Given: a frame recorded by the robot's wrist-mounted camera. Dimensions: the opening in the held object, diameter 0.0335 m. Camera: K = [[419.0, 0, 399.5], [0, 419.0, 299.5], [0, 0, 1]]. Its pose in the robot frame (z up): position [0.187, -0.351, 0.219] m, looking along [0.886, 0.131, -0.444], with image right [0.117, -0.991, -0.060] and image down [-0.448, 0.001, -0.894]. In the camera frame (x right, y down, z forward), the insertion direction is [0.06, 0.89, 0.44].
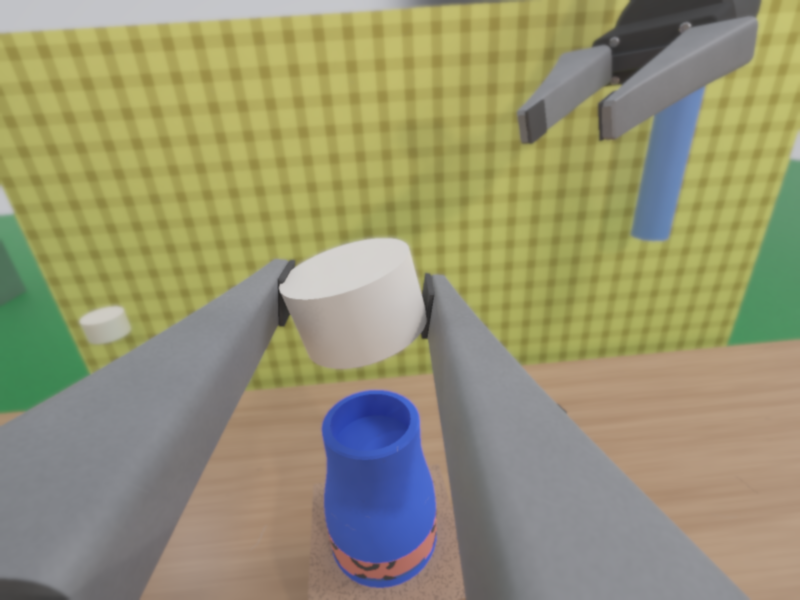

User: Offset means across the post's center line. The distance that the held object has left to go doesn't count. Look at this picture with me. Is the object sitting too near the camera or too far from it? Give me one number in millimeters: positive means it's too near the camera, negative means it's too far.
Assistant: -0.8 mm
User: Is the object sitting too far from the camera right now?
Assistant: Yes
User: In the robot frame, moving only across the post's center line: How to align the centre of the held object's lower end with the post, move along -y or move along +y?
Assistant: +y
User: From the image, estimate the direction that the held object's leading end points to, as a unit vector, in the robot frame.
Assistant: [0.03, -0.19, -0.98]
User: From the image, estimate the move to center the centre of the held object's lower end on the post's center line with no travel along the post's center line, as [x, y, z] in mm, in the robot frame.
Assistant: [-1.2, 1.8, 0.0]
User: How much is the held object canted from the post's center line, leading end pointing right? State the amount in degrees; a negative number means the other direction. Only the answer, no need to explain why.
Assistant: 11
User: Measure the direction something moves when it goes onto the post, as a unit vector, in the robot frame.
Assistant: [0.00, 0.00, -1.00]
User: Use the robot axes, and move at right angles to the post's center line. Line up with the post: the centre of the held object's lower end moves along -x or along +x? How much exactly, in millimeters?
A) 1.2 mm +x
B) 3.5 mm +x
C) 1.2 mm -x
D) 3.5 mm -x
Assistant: C
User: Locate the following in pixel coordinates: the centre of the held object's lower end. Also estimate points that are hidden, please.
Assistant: (366, 330)
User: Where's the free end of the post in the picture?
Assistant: (370, 419)
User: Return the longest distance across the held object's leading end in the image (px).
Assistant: 124 px
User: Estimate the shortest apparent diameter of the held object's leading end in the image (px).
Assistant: 60 px
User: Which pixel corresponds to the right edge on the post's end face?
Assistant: (416, 413)
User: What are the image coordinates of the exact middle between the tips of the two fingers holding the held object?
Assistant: (359, 288)
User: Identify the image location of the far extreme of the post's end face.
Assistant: (367, 390)
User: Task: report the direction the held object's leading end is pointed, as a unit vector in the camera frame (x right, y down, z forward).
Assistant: [0.26, 0.86, 0.44]
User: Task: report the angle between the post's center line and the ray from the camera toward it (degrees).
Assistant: 48°
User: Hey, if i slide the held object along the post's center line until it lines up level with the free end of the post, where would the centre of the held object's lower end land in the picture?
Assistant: (376, 417)
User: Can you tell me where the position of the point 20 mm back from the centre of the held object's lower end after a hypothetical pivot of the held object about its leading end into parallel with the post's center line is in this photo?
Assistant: (359, 267)
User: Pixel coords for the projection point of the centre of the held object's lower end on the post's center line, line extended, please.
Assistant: (360, 332)
